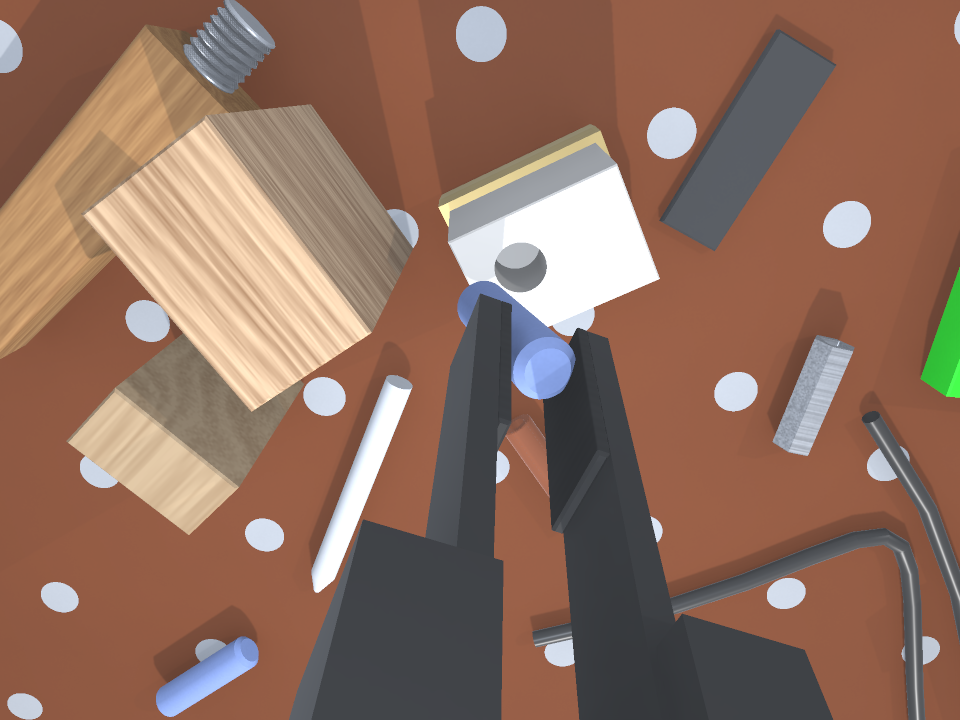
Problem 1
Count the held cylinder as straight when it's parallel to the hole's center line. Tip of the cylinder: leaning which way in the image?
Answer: Left

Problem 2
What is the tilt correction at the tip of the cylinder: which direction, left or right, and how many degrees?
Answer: Right, 15°

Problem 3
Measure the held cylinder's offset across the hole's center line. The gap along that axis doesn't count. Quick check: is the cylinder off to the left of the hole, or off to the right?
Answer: It's off to the left.

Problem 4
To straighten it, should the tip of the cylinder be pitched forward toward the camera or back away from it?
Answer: The tip should be pitched forward toward the camera.

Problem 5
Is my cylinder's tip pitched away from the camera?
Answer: Yes.

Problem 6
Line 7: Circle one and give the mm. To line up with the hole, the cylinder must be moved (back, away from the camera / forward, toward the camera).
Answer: Forward, toward the camera, 5.2 mm
